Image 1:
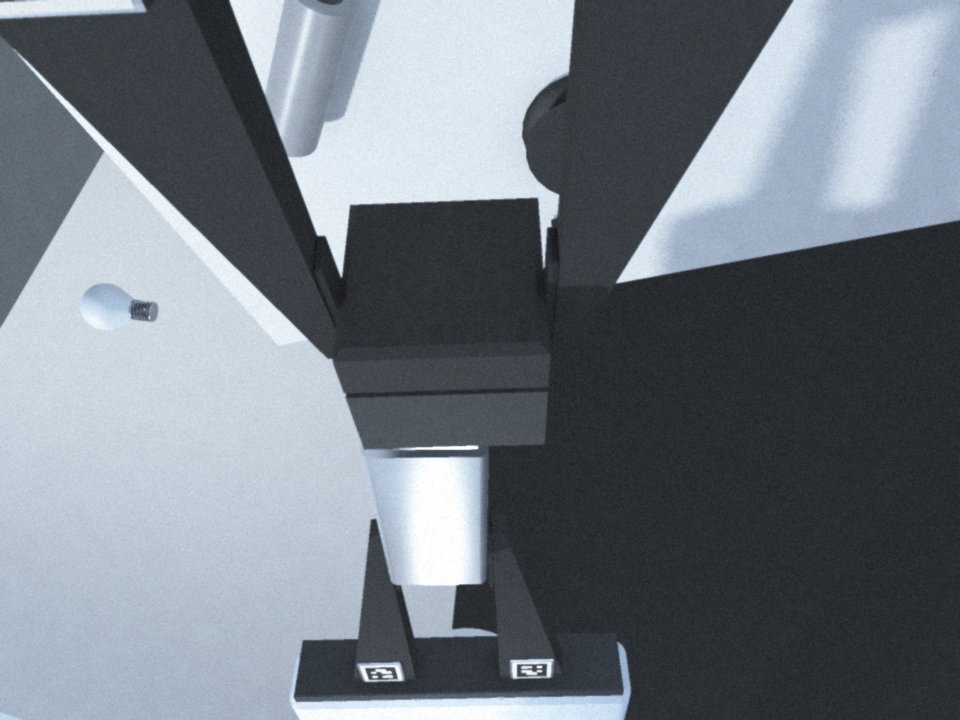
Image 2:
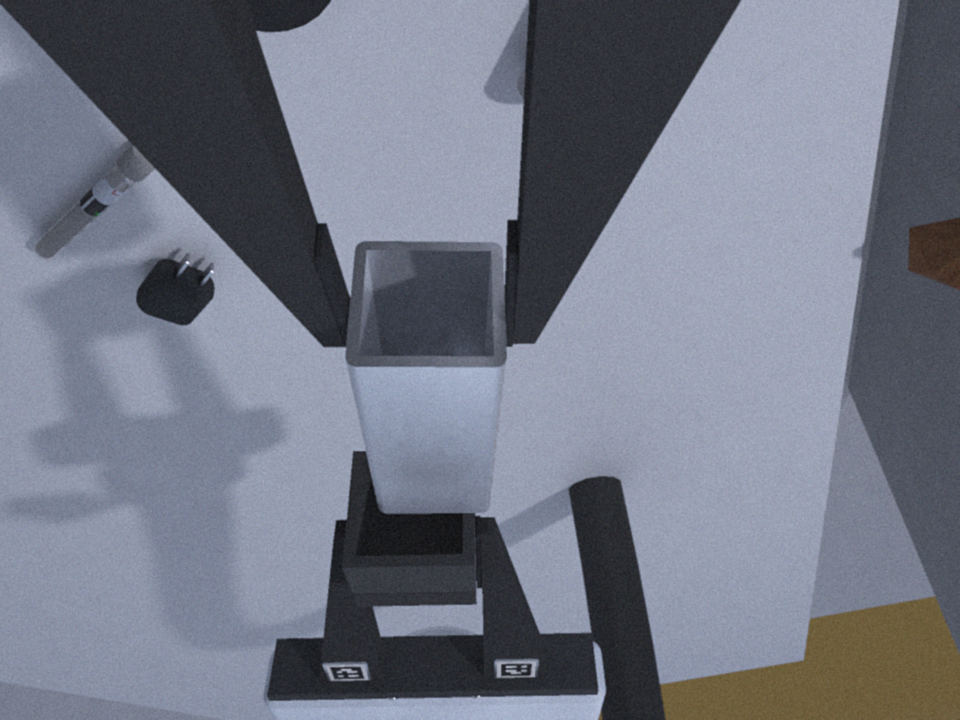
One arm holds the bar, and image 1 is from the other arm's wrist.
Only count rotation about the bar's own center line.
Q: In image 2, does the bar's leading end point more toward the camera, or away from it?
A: away
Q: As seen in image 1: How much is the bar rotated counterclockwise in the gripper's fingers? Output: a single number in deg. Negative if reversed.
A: 0
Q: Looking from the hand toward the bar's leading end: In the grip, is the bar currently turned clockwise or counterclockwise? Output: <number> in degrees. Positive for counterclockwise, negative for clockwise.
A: 0
